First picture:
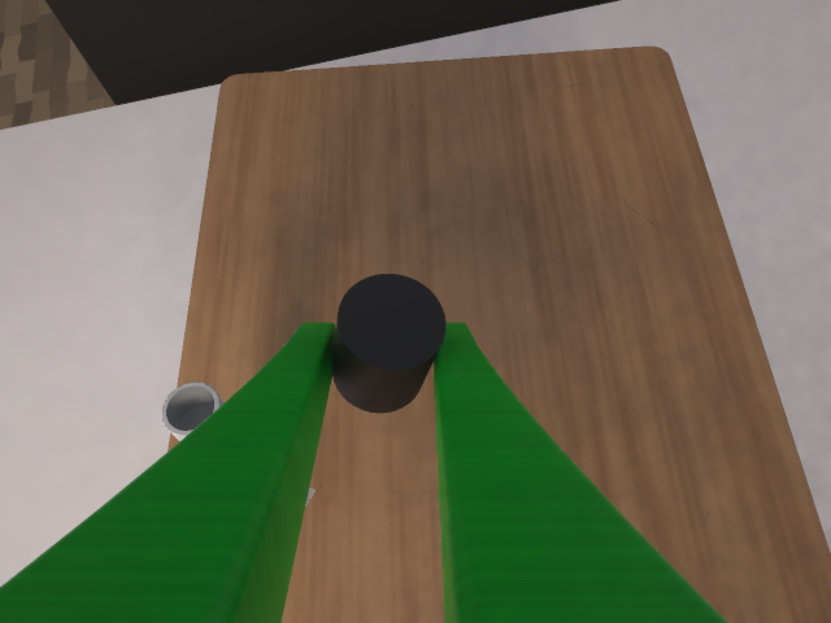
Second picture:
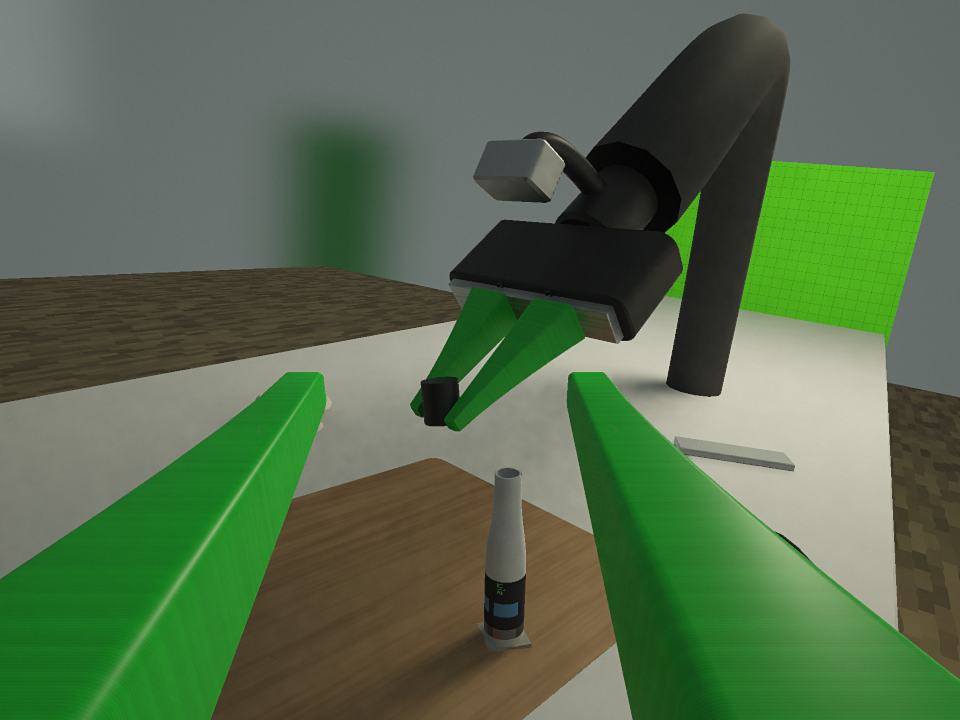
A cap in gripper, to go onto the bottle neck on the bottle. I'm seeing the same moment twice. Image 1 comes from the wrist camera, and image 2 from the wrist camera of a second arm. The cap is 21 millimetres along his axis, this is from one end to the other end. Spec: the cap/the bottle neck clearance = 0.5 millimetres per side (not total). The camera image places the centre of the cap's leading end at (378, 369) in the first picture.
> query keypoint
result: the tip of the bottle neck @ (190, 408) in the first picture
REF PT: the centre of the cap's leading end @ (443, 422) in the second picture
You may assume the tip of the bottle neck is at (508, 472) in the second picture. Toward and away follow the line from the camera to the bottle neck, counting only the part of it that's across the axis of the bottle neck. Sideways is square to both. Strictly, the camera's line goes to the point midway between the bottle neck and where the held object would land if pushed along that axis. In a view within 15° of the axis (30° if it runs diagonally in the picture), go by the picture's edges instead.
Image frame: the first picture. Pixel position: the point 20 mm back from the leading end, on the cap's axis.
(391, 322)
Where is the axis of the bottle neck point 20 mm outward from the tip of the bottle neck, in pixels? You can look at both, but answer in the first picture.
(155, 367)
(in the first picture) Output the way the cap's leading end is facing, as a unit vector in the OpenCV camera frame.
[-0.17, 0.48, 0.86]
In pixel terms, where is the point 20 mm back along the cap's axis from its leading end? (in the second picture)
(439, 381)
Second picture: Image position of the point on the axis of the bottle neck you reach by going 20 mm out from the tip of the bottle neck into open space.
(509, 432)
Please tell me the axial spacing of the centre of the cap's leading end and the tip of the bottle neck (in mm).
13.6 mm
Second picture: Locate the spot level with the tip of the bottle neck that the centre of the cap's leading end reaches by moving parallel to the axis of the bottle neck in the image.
(443, 447)
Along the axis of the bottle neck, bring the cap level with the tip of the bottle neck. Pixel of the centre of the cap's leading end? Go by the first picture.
(381, 396)
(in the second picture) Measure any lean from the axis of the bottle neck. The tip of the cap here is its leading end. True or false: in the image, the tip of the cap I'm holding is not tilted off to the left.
True
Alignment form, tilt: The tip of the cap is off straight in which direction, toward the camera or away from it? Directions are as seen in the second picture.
The tip is off straight by 8° toward the camera.
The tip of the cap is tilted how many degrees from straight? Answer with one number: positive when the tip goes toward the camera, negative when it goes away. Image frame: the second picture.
+8°
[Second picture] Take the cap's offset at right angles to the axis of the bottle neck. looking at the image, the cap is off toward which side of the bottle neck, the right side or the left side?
the left side
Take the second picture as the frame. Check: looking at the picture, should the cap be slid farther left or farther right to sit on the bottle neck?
Farther right
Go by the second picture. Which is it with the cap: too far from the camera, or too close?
Too far from the camera, 27.3 mm.
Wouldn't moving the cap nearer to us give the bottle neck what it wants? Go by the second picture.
Yes
